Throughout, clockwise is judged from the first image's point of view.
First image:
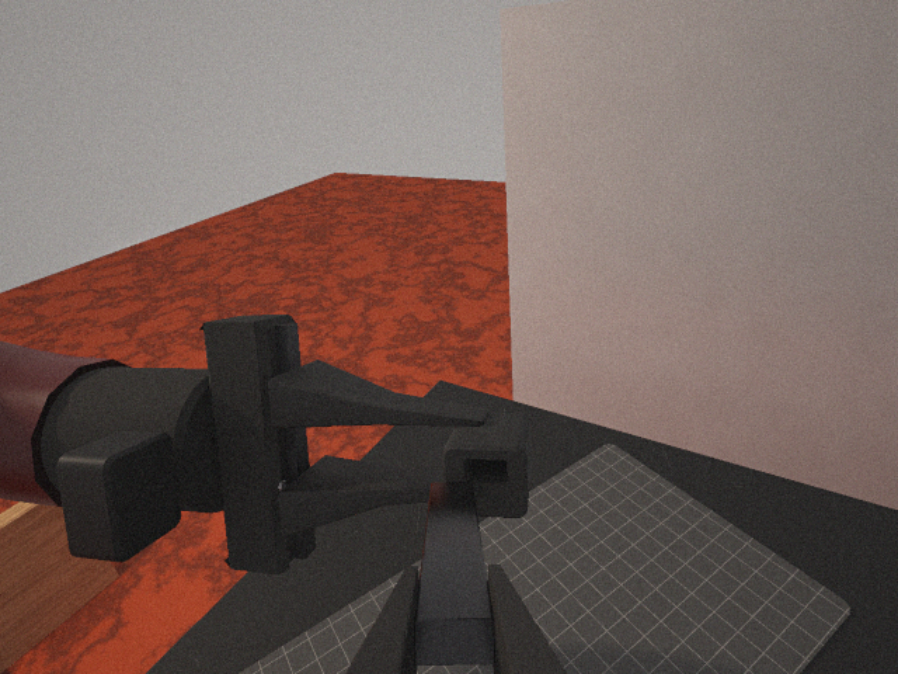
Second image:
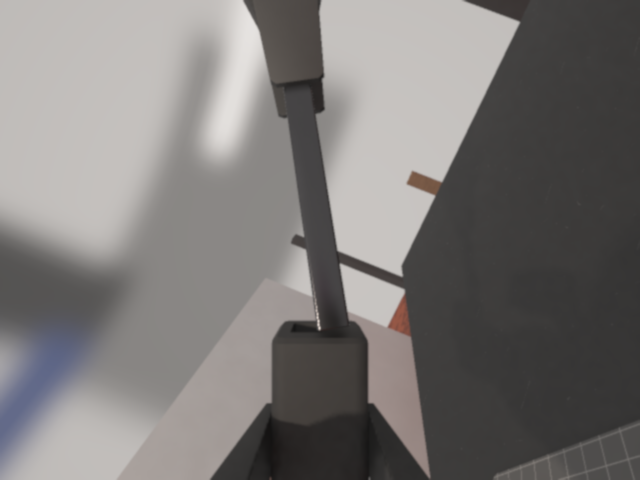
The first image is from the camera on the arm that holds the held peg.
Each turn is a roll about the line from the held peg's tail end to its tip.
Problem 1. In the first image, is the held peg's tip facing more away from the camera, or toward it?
away
